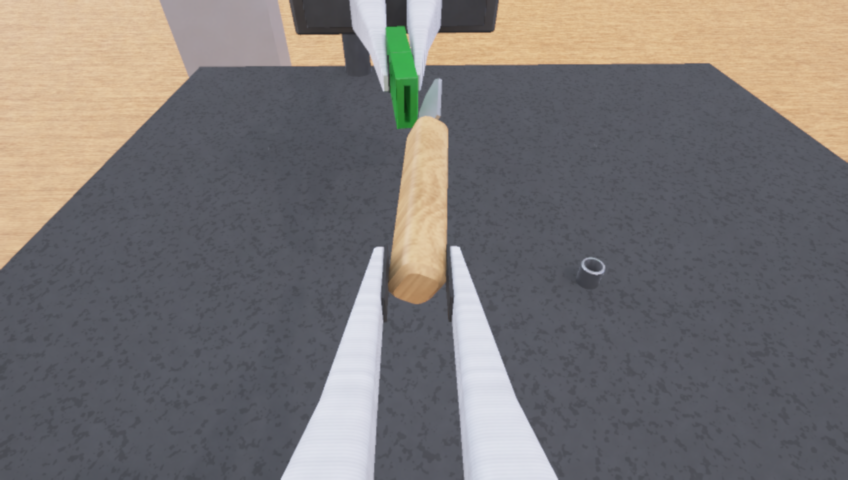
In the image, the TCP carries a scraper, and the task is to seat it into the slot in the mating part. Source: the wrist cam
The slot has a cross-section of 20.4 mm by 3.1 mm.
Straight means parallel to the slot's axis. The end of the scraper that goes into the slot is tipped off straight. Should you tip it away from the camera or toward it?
toward

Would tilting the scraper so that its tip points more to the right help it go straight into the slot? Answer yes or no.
no

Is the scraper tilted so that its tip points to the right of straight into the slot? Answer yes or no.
yes

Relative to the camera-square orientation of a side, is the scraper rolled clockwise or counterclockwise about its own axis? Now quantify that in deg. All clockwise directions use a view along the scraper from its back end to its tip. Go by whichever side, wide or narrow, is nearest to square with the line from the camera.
Clockwise, 25°

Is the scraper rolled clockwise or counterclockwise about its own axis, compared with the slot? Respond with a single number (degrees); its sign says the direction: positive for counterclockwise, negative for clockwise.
-27

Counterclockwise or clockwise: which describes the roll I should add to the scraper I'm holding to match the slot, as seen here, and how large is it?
Counterclockwise, 27°.

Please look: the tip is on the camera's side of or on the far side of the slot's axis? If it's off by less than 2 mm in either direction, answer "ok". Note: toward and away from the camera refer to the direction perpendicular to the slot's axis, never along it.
Camera's side

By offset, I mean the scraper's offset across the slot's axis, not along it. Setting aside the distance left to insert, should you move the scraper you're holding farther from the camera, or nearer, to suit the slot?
Farther

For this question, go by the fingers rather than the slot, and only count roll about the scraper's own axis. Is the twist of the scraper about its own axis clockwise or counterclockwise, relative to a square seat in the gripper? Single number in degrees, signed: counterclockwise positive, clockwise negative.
-28

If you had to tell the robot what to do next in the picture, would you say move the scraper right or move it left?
I'd say move it left.

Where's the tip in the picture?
(430, 88)

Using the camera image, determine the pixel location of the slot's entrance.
(407, 104)

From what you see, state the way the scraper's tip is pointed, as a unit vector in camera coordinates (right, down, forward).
[0.05, -0.72, 0.69]

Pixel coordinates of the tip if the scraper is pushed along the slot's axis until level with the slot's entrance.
(430, 86)
